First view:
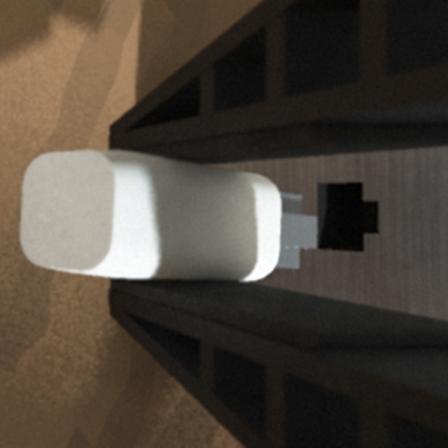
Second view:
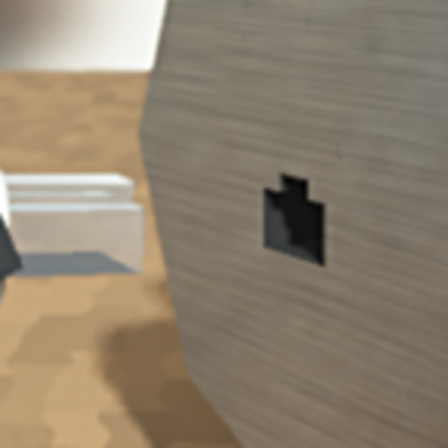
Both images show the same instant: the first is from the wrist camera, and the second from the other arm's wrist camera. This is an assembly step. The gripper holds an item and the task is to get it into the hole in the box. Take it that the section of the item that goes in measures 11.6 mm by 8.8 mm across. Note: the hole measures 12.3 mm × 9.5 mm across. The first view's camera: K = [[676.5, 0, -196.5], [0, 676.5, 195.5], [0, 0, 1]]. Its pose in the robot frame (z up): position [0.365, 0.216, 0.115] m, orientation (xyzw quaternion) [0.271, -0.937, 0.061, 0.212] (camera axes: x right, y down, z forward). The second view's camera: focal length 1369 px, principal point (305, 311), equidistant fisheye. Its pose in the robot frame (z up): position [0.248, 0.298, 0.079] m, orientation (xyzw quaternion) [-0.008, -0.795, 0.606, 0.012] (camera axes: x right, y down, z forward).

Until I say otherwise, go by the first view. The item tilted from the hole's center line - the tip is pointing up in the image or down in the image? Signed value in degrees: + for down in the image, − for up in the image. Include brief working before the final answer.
Tip at (278, 231)
50 mm back along its center line: (75, 211)
If it were straight, that would be at (48, 249)
The difference has a component of 35.9 px up in the image
At about 7.85 px/mm, that's 35.9 / 7.85 = 4.6 mm
Its rear end leans asin(4.6 / 50) = 5° that way, so its tip points down in the image
Answer: 5

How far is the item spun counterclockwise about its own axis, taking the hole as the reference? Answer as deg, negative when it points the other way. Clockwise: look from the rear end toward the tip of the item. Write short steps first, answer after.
Across its tip, its midline runs from (276, 266) to (279, 195)
Matched to the hole, that would run from (276, 266) to (279, 195)
So it's rolled about 0°
Answer: 0

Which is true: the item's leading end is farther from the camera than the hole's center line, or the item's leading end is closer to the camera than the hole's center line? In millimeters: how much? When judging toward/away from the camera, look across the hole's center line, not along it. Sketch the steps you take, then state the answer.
The first view: tip at (278, 231), hole at (339, 216)
The second view: tip at (123, 230), hole at (293, 226)
Let g be the gap along the axis, d the offset away from the first view's camera, and s the offset downward in the first view
s ≈ 1.7 mm
In the first view it looks 8.1 mm out along the axis: 0.44 g + 0.9 d - 0.01 s = 8.1
In the second view it looks 17.7 mm out along the axis: 0.83 g + 0.07 d - 0.56 s = 17.7
Solving: g = 22.6 mm, d = -2.1 mm
Answer: 2.1 mm closer

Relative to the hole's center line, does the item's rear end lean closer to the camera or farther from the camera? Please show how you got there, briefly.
If it were straight, the item would be seen about 30° from end-on
It's seen about 25° from end-on
Its rear end leans 30 - 25 = 5° closer to the camera, so its tip points farther from the camera
Answer: Closer
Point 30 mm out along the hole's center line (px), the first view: (235, 223)
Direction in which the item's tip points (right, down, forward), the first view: [0.86, 0.08, 0.50]
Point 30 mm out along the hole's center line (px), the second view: (55, 259)
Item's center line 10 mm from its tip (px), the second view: (32, 232)
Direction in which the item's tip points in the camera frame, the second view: [0.87, -0.04, 0.50]
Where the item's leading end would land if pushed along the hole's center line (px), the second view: (300, 207)
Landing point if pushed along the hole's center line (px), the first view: (355, 224)

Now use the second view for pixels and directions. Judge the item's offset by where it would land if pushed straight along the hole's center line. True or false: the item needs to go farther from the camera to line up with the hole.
True

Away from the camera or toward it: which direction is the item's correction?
Away from the camera.
